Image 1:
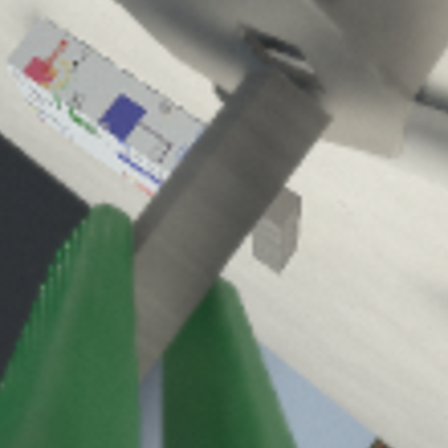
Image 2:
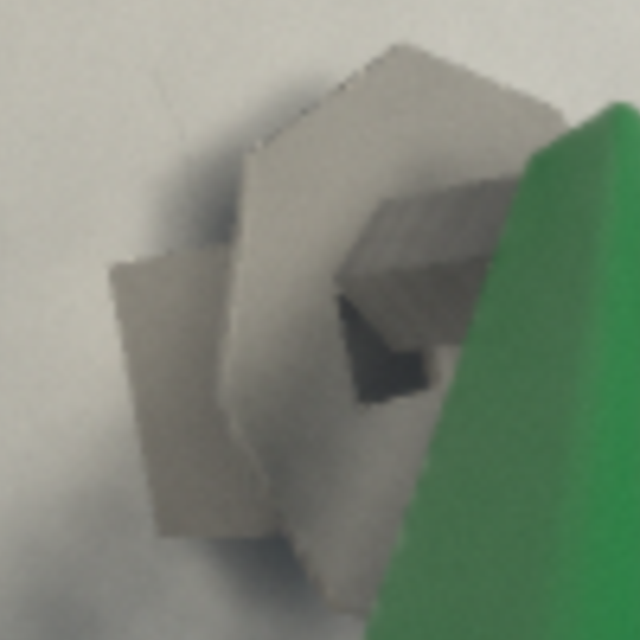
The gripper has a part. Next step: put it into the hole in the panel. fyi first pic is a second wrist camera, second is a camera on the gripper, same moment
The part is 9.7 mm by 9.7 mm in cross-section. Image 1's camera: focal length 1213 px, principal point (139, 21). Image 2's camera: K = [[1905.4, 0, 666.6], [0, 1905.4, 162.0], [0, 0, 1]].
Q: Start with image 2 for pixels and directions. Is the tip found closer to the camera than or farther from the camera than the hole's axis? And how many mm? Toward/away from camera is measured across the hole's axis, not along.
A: closer, 1.0 mm

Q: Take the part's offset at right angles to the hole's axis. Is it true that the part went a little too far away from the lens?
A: No

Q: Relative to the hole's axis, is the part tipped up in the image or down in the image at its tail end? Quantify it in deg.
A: 0°

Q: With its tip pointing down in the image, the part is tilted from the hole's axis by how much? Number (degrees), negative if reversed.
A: 0
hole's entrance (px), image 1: (279, 55)
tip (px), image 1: (290, 93)
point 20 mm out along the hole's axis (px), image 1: (187, 185)
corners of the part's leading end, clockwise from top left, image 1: (248, 70), (276, 67), (334, 117), (303, 117)
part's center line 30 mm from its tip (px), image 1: (147, 284)
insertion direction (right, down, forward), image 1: [0.58, -0.77, 0.25]
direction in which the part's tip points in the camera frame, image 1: [0.61, -0.76, 0.22]
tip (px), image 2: (388, 276)
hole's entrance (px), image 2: (390, 342)
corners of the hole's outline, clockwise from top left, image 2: (337, 295), (420, 276), (441, 386), (358, 410)
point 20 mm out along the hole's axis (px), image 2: (552, 322)
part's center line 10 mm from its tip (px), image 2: (469, 263)
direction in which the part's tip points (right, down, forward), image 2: [-0.79, 0.15, 0.59]
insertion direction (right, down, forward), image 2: [-0.77, 0.14, 0.62]
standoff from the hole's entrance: 1.9 mm
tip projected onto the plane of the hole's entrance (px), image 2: (374, 278)
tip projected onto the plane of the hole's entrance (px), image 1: (298, 82)
